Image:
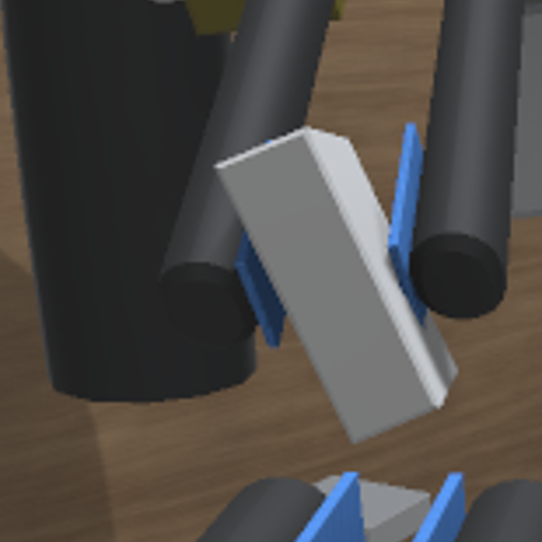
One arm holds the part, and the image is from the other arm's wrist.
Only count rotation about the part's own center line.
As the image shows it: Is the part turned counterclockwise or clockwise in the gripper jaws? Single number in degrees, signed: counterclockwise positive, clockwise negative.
+16

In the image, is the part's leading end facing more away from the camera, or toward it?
Toward
